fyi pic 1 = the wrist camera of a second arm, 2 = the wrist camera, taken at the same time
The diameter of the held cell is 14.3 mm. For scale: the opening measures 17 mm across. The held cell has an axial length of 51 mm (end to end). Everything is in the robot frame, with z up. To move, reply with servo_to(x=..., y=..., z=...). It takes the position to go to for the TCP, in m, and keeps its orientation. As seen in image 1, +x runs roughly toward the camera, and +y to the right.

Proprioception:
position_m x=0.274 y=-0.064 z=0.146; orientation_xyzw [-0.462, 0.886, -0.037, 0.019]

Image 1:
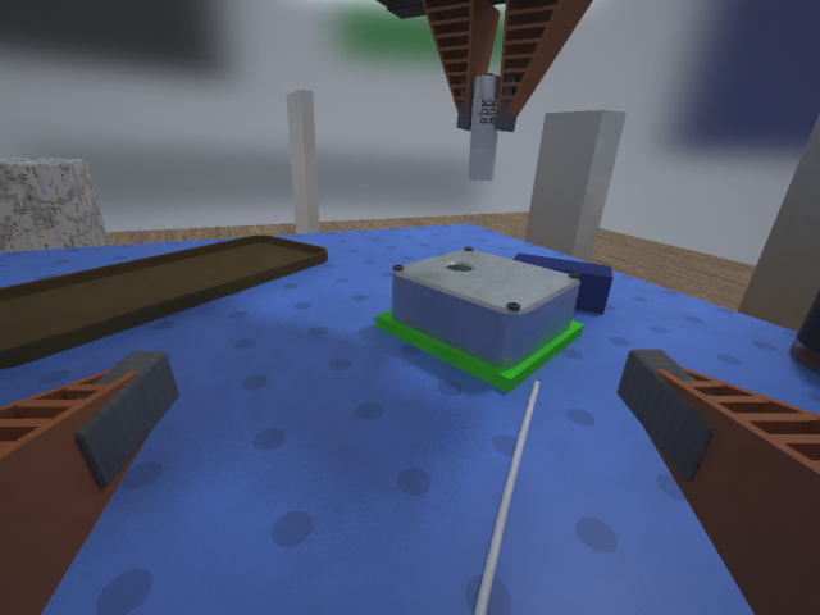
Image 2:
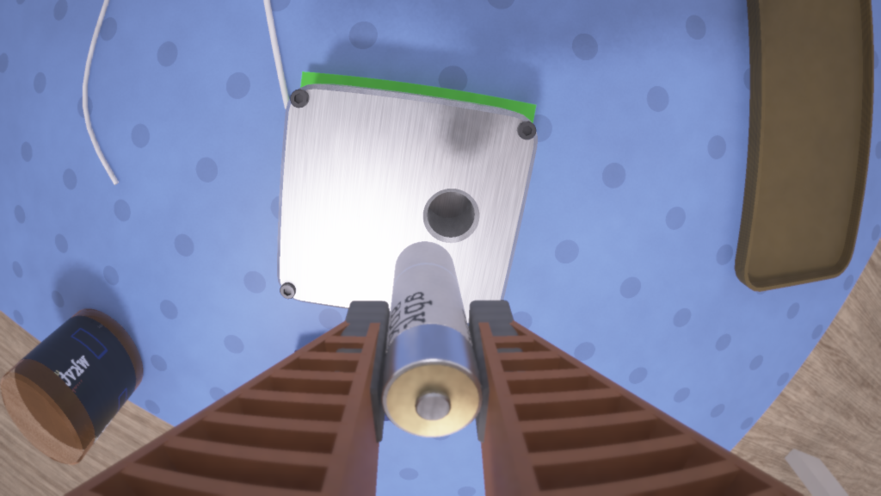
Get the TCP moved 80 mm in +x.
servo_to(x=0.354, y=-0.064, z=0.146)
